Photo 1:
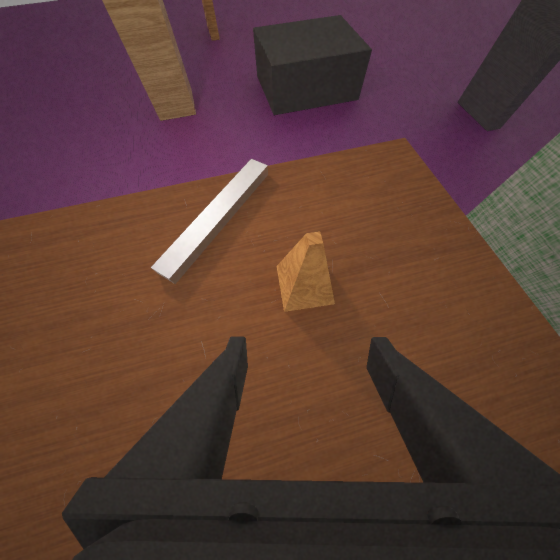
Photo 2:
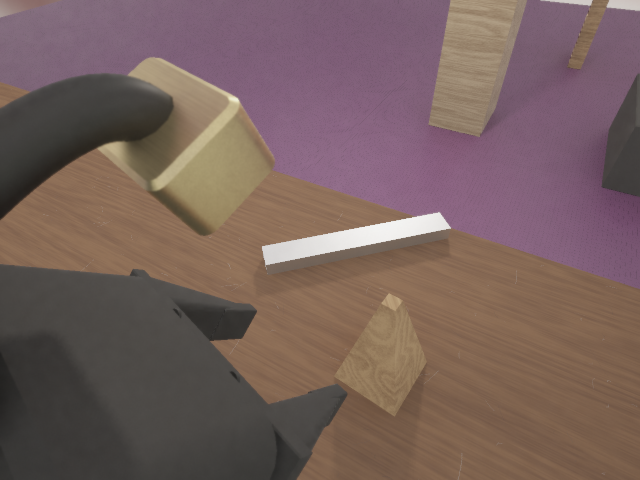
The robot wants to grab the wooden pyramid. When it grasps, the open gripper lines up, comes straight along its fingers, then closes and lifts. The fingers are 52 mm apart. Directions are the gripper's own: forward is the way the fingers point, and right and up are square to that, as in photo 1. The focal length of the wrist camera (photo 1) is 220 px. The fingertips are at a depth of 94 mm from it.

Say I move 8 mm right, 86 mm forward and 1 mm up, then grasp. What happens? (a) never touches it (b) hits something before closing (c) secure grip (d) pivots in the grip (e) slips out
c

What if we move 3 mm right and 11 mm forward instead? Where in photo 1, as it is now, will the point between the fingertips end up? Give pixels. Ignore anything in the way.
(310, 337)

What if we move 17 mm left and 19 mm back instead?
(265, 388)

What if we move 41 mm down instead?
(304, 419)

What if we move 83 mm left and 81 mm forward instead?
(191, 282)

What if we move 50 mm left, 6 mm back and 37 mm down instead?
(199, 425)

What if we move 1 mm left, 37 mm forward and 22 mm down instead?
(298, 341)

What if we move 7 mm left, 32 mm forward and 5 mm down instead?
(290, 322)

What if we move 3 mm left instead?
(299, 352)
